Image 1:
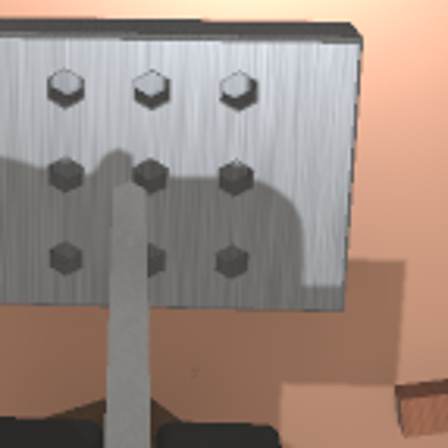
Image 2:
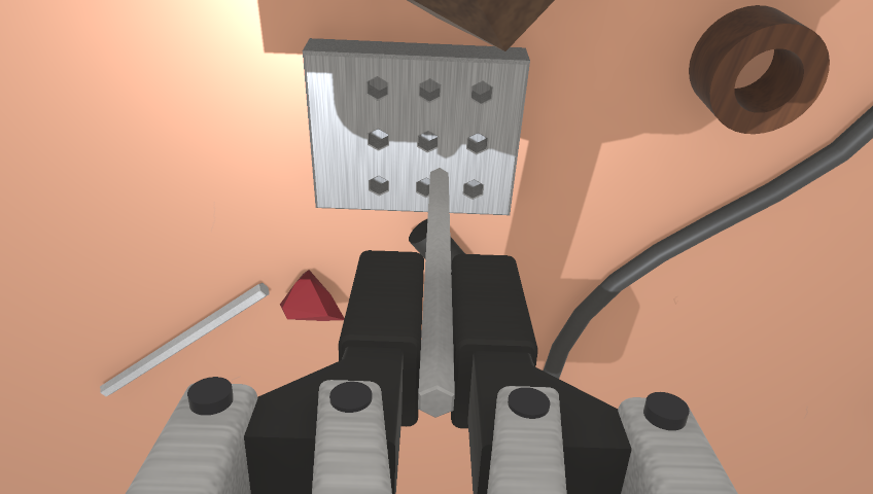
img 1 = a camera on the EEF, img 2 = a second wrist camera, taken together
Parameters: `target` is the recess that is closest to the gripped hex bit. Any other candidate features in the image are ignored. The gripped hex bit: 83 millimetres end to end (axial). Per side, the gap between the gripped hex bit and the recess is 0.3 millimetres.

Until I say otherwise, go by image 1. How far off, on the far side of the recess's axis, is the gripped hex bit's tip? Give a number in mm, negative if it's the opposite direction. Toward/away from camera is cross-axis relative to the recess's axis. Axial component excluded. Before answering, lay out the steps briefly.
Image 1: leading end at (129, 195), recess at (150, 177)
Image 2: leading end at (439, 177), recess at (427, 141)
Let g be the gap along the axis, d the offset away from image 1's camera, and s the offset to the right in image 1
s ≈ -3.0 mm
In image 1 it looks 2.3 mm out along the axis: 0.38 g + 0.93 d + 0.02 s = 2.3
In image 2 it looks 8.3 mm out along the axis: 0.44 g - 0.9 d + 0.02 s = 8.3
Solving: g = 13.2 mm, d = -2.8 mm
=> -2.8
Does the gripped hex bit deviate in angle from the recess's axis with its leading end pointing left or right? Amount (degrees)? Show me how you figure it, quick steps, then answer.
Leading end at (129, 195)
30 mm back along its center line: (128, 345)
If it were straight, that would be at (126, 306)
The difference has a component of 1.5 px right
At about 9.17 px/mm, that's 1.5 / 9.17 = 0.2 mm
Its rear end leans asin(0.2 / 30) = 0° that way
=> 0°
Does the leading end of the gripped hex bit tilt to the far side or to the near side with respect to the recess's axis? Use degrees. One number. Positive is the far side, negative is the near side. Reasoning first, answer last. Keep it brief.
Leading end at (129, 195)
30 mm back along its center line: (128, 345)
If it were straight, that would be at (126, 306)
The difference has a component of 41.1 px to the far side
At about 8.31 px/mm, that's 41.1 / 8.31 = 4.9 mm
Its rear end leans asin(4.9 / 30) = 9° that way, so its leading end points to the near side
=> -9
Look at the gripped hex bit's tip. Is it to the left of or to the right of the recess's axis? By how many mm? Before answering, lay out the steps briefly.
Leading end at (129, 195), recess at (150, 177)
Gap along the axis ≈ 13.4 mm
Pushed straight in, it lands at (130, 160)
Its miss has a component of 20.1 px left
Scale that way ≈ 6.65 px/mm
Offset = 20.1 / 6.65 = 3.0 mm
=> left, 3.0 mm
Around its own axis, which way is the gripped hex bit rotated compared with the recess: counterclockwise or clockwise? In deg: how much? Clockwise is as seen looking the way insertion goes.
0°
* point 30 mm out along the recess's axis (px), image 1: (152, 272)
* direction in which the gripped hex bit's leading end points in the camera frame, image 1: [0.02, -0.40, 0.92]
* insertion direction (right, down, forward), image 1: [0.03, -0.24, 0.97]
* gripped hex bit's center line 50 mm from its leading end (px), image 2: (437, 276)
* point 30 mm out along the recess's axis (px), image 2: (425, 202)
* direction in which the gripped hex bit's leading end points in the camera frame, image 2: [0.01, -0.44, 0.90]
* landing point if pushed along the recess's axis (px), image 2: (439, 151)
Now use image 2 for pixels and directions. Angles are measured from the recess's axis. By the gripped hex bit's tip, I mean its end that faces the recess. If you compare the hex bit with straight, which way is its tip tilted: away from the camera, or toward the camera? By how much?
Away from the camera, 9 degrees
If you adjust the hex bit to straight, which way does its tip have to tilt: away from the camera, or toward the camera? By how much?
Toward the camera, 9 degrees
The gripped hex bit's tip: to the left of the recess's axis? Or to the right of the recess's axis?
right
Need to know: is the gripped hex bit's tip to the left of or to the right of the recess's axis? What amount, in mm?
right, 3.0 mm
